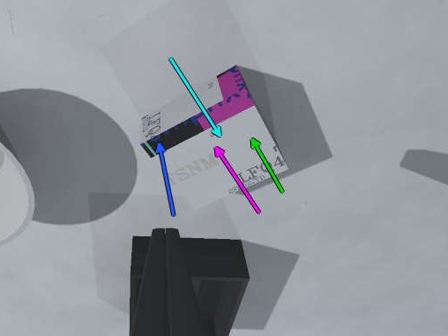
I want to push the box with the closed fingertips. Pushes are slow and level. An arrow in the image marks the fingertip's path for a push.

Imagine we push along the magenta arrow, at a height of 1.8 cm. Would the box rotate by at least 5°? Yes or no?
No
